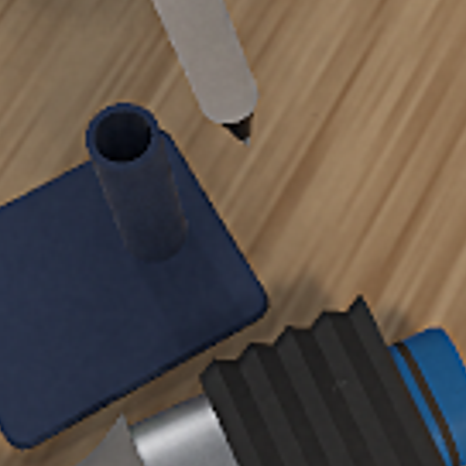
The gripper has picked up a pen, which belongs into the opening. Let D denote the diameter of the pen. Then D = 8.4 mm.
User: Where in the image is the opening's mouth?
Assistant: (122, 136)
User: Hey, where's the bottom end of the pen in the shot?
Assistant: (247, 143)
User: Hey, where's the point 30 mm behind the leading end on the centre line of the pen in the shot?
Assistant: (201, 32)
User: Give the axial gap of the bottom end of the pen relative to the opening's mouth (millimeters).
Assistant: 9.0 mm
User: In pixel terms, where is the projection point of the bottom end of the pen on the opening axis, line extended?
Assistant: (114, 110)
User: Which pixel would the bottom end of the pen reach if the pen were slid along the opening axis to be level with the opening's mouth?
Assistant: (252, 168)
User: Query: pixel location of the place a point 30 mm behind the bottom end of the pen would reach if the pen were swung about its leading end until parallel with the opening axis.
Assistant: (231, 47)
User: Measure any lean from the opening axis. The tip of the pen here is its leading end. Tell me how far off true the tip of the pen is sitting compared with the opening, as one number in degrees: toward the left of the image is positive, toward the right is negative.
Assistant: -6°
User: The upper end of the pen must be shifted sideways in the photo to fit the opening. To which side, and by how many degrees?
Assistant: Right, 6°
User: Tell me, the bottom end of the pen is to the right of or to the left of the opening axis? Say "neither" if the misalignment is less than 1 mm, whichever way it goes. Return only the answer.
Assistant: right
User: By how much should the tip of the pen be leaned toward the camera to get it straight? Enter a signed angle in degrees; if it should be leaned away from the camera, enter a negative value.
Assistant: -7°
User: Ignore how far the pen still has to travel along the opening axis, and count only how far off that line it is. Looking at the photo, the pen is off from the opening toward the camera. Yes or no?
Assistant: Yes
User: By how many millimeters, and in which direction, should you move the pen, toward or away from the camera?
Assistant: 10.6 mm away from the camera
